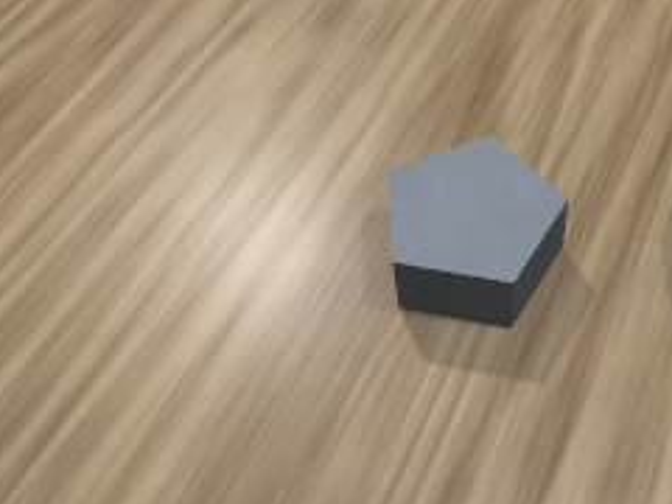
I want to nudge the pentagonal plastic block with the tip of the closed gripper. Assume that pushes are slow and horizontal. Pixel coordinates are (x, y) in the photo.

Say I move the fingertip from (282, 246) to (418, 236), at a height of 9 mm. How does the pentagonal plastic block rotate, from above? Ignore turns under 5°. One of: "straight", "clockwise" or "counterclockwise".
straight
